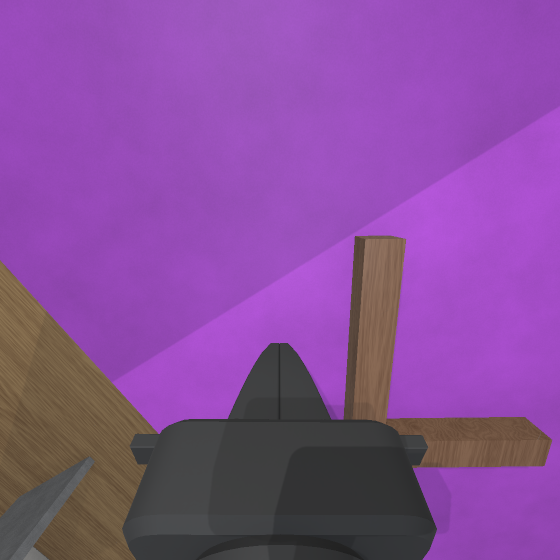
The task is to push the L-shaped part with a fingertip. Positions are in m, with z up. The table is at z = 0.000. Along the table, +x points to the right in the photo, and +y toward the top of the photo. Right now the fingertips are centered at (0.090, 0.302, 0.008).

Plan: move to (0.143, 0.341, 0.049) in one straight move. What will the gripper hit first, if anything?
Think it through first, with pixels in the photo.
Path of the gripper's tip: (279, 347) to (394, 314)
Height above the table: 0.008 m to 0.049 m
Nothing is in the way.
Answer: Nothing
